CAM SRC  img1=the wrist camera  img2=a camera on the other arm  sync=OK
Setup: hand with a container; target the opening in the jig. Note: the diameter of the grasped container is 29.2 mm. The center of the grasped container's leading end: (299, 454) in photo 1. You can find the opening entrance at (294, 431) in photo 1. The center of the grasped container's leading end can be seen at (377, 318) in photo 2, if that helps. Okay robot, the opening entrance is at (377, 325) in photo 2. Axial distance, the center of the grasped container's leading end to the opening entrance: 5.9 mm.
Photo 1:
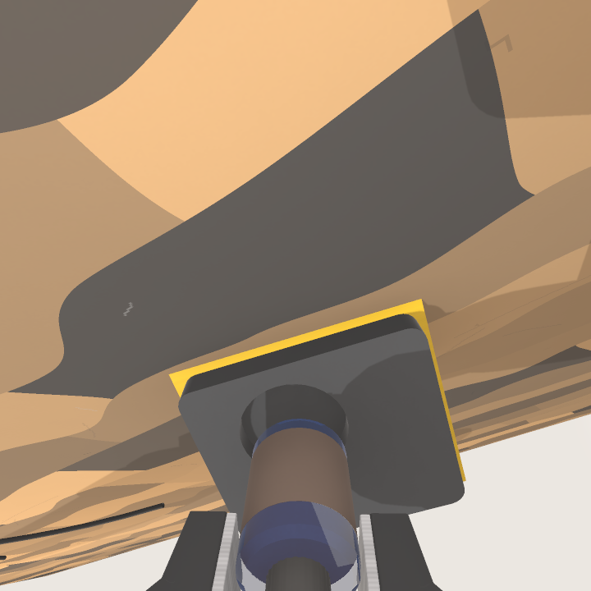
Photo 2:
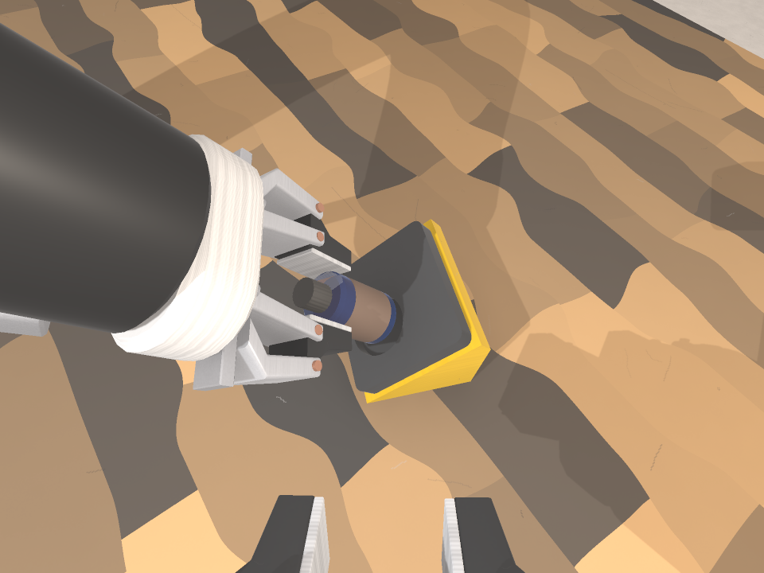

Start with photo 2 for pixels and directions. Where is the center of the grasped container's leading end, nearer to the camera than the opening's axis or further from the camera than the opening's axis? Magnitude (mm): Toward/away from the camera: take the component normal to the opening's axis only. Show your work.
Photo 2: leading end at (377, 318), opening at (377, 325)
Photo 1: leading end at (299, 454), opening at (294, 431)
Let g be the gap along the axis, d the offset away from photo 2's camera, and s the offset downward in photo 2
s ≈ -3.4 mm
In photo 2 it looks 1.4 mm out along the axis: 0.65 g + 0.76 d + 0.01 s = 1.4
In photo 1 it looks 7.0 mm out along the axis: 0.61 g - 0.7 d - 0.37 s = 7.0
Solving: g = 5.8 mm, d = -3.1 mm
=> 3.1 mm nearer
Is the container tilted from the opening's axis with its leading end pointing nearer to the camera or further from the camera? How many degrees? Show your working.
Leading end at (377, 318)
50 mm back along its center line: (311, 295)
If it were straight, that would be at (313, 291)
The difference has a component of 0.6 px further from the camera
At about 1.39 px/mm, that's 0.6 / 1.39 = 0.4 mm
Its back end leans asin(0.4 / 50) = 0° that way
=> 0°
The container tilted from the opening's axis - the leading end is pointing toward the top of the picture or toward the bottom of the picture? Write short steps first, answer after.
Leading end at (377, 318)
50 mm back along its center line: (311, 295)
If it were straight, that would be at (313, 291)
The difference has a component of 3.7 px toward the bottom of the picture
At about 2.12 px/mm, that's 3.7 / 2.12 = 1.7 mm
Its back end leans asin(1.7 / 50) = 2° that way, so its leading end points toward the top of the picture
=> up
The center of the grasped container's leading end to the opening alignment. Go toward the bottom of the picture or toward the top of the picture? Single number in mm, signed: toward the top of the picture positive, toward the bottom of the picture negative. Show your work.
Leading end at (377, 318), opening at (377, 325)
Gap along the axis ≈ 5.9 mm
Pushed straight in, it lands at (383, 320)
Its miss has a component of 6.0 px toward the top of the picture
Scale that way ≈ 1.77 px/mm
Offset = 6.0 / 1.77 = 3.4 mm
=> -3.4
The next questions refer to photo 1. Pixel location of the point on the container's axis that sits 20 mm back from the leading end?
(298, 502)
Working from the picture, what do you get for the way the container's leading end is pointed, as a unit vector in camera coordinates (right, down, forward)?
[0.01, -0.34, 0.94]
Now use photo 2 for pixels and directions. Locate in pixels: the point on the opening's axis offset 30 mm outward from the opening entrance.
(342, 311)
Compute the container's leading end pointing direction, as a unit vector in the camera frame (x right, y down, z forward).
[0.61, 0.27, 0.74]
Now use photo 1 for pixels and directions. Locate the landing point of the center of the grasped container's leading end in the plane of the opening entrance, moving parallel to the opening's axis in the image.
(299, 442)
